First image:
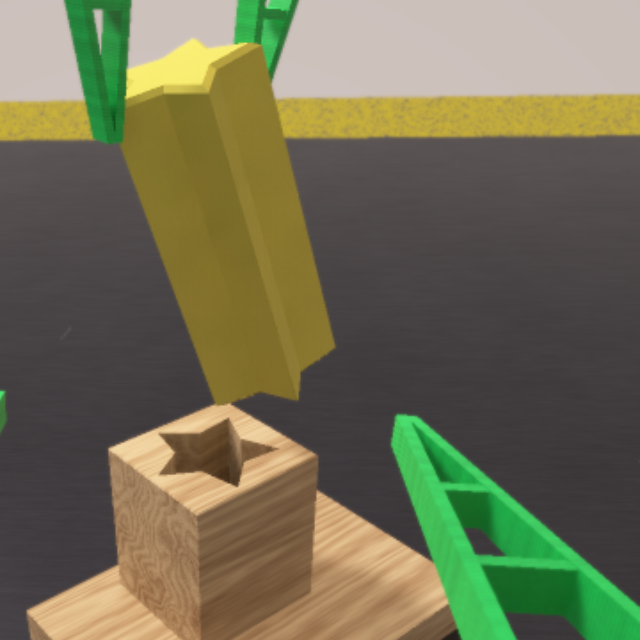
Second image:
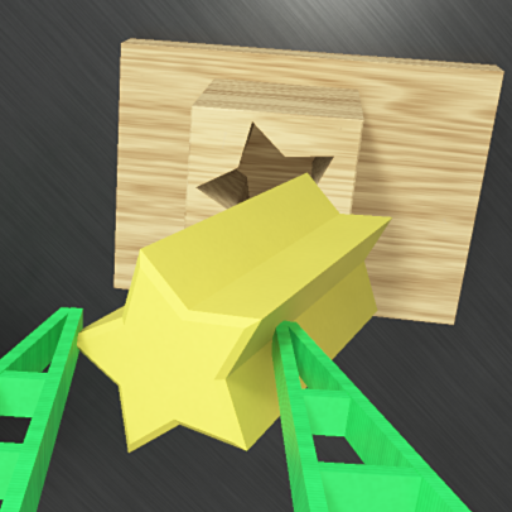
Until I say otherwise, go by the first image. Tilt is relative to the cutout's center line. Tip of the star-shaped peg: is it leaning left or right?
Right.

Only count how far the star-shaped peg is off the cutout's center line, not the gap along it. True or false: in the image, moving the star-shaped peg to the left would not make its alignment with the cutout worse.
True

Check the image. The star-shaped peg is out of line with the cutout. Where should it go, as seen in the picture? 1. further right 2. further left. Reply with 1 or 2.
2

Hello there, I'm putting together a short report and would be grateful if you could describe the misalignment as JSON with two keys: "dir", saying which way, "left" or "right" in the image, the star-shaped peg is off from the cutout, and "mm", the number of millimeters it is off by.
{"dir": "right", "mm": 13.3}

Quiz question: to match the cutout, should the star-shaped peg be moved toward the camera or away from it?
Toward it

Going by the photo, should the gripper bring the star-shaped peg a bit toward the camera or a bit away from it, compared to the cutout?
A bit toward the camera, 4.2 mm.

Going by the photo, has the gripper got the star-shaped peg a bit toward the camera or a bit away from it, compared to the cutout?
A bit away from the camera, 4.2 mm.

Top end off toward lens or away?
toward
